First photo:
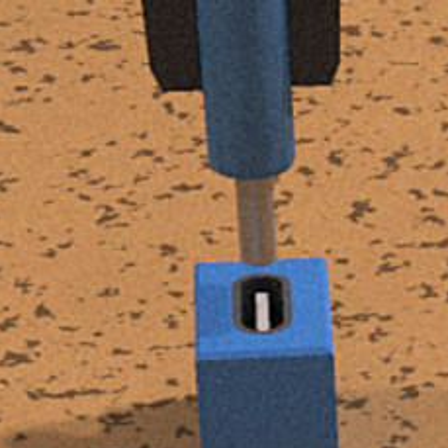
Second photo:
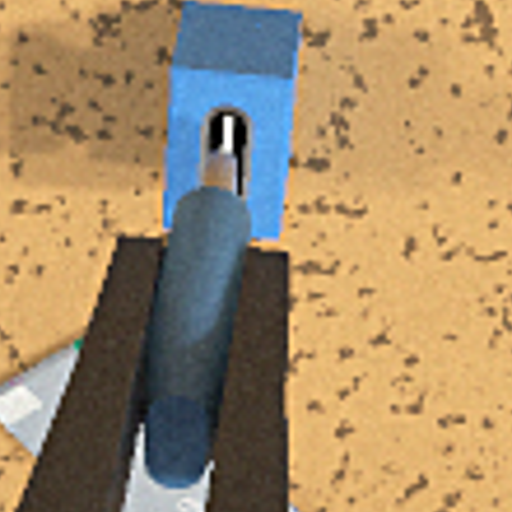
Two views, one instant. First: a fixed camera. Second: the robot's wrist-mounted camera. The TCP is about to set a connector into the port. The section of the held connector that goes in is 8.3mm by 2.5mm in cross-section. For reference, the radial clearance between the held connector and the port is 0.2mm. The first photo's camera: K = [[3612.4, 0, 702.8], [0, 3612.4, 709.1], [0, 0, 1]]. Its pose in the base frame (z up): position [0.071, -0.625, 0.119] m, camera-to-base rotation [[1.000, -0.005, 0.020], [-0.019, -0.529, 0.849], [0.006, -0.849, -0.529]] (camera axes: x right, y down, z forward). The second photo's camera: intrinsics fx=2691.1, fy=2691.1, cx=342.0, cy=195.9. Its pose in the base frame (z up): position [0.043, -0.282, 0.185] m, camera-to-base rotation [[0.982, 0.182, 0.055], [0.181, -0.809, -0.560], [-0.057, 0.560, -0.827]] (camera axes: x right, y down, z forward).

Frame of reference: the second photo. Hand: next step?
It's lined up and straight, so guide it straight in.
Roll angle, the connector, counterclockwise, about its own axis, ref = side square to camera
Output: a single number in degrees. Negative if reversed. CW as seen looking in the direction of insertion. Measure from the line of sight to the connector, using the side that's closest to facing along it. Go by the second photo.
+5
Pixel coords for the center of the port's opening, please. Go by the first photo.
[262, 303]
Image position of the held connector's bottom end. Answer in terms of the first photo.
[258, 242]
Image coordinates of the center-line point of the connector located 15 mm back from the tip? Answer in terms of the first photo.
[244, 35]
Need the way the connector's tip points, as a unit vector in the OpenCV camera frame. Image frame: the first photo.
[0.00, 0.85, 0.53]
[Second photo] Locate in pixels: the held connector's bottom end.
[220, 193]
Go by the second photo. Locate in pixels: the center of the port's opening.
[225, 158]
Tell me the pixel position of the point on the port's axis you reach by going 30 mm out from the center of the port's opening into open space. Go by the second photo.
[184, 398]
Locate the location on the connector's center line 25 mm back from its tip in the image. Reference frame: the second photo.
[184, 397]
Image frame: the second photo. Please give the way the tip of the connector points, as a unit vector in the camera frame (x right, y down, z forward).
[0.06, -0.56, 0.83]
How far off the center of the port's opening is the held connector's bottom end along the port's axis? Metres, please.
0.0046 m
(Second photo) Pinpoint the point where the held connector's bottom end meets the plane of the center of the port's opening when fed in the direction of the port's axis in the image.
[225, 160]
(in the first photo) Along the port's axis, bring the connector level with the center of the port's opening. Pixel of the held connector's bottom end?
[262, 304]
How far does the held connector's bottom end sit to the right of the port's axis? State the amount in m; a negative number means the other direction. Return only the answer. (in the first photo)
0.0000
